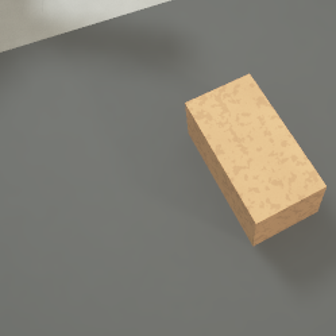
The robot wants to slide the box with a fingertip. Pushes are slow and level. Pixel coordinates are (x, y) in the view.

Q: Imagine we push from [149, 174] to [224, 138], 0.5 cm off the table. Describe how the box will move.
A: It slides, and turns clockwise by about 30° (seen from above).
